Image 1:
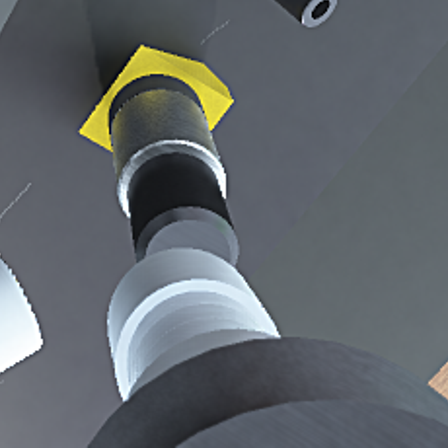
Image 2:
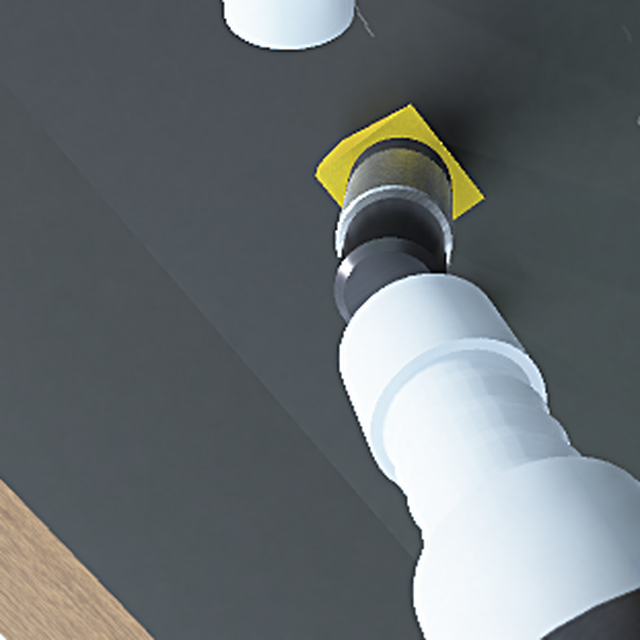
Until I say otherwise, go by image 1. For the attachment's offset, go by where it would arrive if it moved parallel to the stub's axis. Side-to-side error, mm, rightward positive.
-3.9 mm
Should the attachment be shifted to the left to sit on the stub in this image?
No
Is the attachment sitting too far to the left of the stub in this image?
Yes
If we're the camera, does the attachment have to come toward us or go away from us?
away from us
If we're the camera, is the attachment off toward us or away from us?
toward us
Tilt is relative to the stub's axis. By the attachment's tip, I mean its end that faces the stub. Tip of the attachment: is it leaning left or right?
Left.
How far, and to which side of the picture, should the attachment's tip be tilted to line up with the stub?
4° to the right
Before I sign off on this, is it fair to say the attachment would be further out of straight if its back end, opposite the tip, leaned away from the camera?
No
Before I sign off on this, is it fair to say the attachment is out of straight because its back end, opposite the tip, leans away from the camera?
No
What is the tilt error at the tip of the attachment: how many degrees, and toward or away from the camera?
18° away from the camera
